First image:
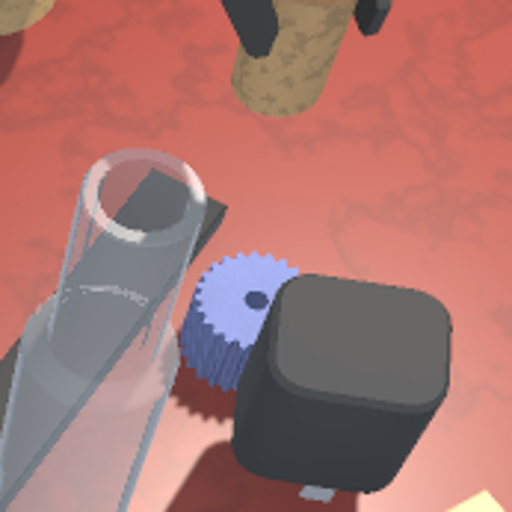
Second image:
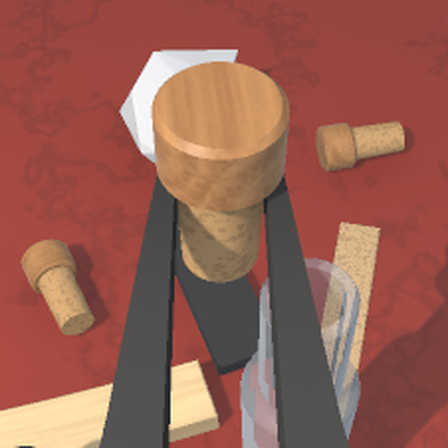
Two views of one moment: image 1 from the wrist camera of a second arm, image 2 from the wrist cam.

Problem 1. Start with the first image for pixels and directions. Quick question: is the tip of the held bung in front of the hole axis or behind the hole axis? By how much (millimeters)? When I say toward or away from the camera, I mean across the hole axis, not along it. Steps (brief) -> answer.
The first image: tip at (276, 82), hole at (143, 195)
The second image: tip at (220, 250), hole at (310, 298)
Let g be the gap along the axis, d the offset away from the first image's camera, and s the offset to the right in the first image
s ≈ 13.0 mm
In the first image it looks 18.4 mm out along the axis: 0.67 g + 0.74 d - 0.03 s = 18.4
In the second image it looks 6.3 mm out along the axis: 0.52 g - 0.79 d + 0.33 s = 6.3
Solving: g = 17.9 mm, d = 9.2 mm
So: Behind, 9.2 mm
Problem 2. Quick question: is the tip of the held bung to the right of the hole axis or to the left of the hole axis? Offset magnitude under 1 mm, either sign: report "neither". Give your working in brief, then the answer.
Tip at (276, 82), hole at (143, 195)
Gap along the axis ≈ 17.9 mm
Pushed straight in, it lands at (244, 170)
Its miss has a component of 89.0 px to the right
Scale that way ≈ 6.85 px/mm
Offset = 89.0 / 6.85 = 13.0 mm
So: Right
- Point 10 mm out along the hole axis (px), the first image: (157, 147)
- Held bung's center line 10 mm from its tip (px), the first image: (294, 27)
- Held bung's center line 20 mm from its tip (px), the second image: (220, 172)
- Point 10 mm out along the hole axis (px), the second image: (313, 268)
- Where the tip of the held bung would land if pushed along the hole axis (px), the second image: (223, 305)
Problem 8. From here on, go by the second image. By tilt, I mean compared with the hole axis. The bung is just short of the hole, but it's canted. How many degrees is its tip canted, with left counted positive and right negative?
+2°
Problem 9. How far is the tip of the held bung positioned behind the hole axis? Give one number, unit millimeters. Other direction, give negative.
-1.9
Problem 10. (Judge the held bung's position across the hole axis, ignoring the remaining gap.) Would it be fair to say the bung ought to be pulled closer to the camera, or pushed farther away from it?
pushed
